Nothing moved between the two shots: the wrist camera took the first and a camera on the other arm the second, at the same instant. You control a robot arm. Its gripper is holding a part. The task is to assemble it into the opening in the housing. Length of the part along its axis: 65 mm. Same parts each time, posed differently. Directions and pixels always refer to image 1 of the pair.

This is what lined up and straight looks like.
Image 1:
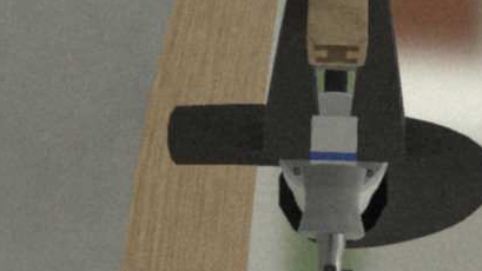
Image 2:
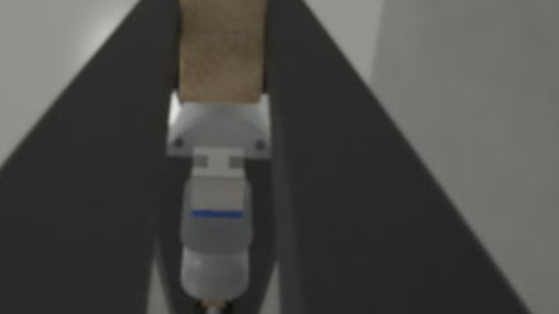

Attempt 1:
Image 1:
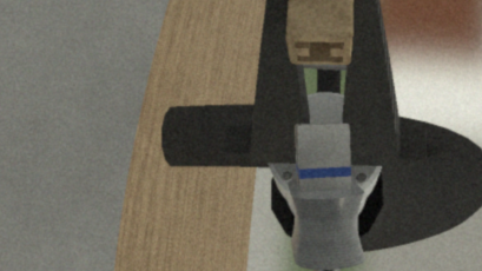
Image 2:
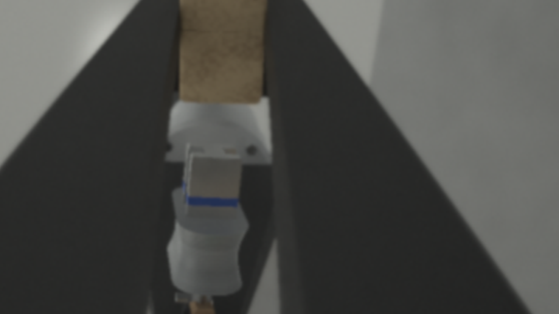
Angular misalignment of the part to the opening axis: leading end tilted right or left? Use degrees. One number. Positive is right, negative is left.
-4

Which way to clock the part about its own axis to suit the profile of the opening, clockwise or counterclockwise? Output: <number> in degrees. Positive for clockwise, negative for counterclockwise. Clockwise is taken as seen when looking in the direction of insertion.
-8

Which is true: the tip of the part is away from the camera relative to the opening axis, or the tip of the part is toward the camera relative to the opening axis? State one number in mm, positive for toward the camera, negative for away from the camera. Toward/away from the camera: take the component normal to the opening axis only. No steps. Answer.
5.5

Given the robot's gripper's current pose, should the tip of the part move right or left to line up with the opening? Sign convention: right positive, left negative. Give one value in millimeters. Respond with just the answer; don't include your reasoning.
-0.9

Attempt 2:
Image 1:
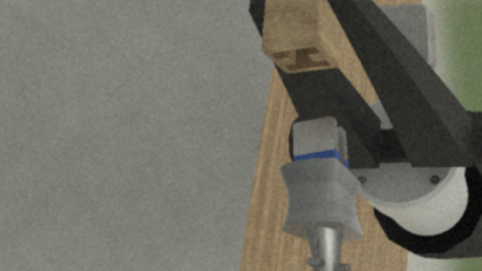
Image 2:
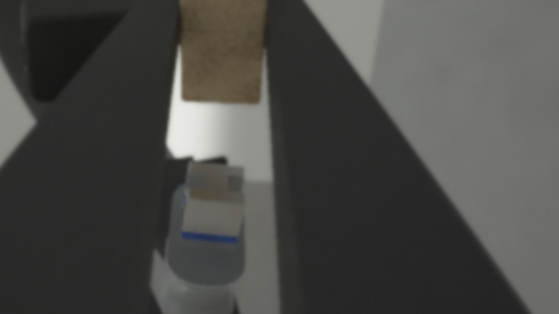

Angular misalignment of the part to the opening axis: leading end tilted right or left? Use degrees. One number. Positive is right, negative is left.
-4

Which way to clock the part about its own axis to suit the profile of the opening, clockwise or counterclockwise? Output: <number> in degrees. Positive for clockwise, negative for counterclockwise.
-1

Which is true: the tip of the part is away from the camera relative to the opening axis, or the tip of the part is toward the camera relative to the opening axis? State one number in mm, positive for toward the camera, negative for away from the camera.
-12.1

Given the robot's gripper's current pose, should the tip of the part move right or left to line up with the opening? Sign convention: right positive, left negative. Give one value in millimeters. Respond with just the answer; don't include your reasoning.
-5.2

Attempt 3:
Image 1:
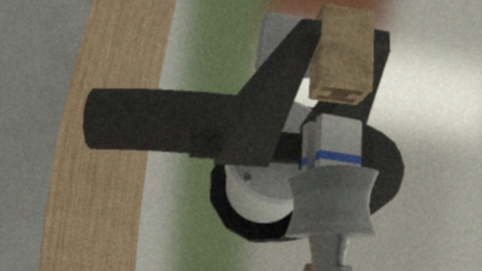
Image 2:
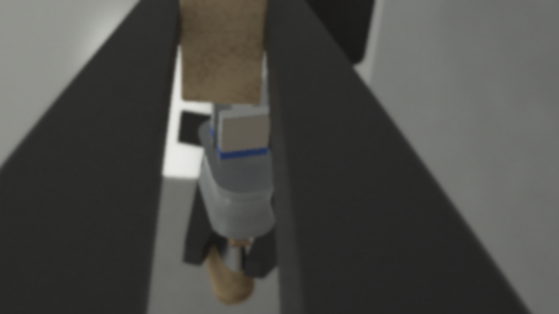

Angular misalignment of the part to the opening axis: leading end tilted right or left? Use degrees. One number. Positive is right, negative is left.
-1

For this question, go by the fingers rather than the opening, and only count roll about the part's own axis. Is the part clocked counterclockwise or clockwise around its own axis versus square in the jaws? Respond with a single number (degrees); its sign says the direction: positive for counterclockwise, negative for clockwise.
-27

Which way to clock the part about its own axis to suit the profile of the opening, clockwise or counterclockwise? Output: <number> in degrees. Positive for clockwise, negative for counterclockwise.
-14

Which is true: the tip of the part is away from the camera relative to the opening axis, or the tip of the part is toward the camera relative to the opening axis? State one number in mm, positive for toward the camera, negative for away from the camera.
12.5

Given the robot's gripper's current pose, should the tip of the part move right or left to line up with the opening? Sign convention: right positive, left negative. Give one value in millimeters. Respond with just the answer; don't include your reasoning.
1.5

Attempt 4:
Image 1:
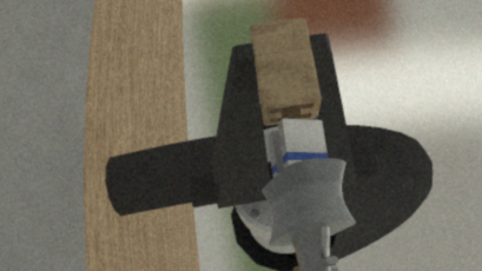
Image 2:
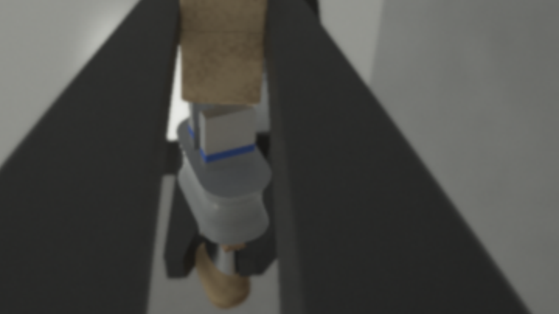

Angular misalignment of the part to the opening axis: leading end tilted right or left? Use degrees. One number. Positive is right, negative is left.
1

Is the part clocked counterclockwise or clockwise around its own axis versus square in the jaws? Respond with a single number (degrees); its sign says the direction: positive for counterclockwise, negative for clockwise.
-26

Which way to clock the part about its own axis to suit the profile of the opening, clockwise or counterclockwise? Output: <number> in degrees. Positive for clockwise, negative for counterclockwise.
-21

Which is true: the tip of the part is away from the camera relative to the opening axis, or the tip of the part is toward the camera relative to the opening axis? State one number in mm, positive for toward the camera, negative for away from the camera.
2.0

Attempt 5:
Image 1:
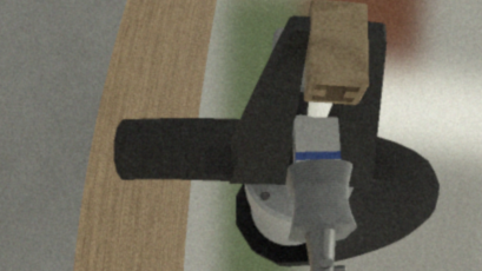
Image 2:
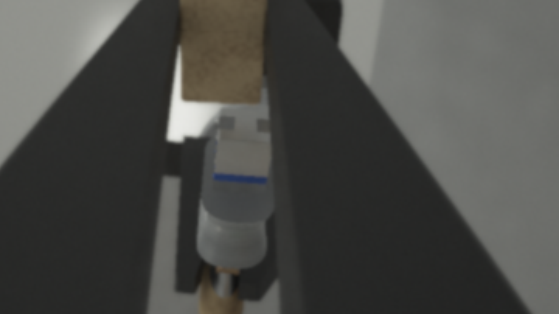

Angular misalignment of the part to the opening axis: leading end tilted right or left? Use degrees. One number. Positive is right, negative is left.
-4

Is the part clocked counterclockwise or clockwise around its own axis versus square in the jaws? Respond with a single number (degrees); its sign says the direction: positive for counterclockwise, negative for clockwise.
-7

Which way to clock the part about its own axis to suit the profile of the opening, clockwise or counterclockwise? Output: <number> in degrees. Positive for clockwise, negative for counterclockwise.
1

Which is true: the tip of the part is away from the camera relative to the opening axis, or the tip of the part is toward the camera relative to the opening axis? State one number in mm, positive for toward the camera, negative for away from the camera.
0.2

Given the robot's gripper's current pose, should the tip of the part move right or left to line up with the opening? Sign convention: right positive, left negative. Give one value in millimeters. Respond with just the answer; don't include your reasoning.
5.1
